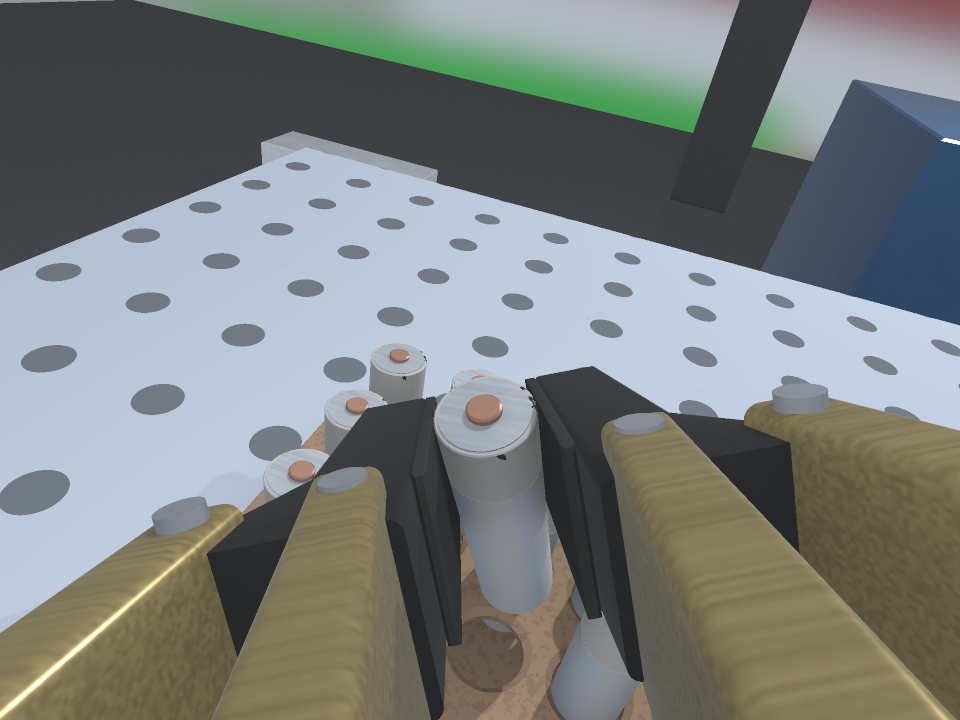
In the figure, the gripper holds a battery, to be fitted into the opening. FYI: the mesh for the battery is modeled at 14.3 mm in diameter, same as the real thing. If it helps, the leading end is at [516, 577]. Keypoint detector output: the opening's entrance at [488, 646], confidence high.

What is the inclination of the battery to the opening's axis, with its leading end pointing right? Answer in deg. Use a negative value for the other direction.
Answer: 13
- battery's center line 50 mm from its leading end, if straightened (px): [580, 376]
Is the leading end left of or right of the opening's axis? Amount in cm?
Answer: right, 0.11 cm
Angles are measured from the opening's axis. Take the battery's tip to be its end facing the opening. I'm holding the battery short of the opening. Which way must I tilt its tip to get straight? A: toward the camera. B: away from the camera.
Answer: A
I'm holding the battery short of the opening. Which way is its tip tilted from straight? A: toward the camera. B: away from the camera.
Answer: B
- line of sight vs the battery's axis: 25°
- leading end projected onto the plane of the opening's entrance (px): [497, 637]
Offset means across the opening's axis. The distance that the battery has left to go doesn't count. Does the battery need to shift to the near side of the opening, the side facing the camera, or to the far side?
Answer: near
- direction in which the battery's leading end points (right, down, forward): [0.13, 0.71, 0.70]
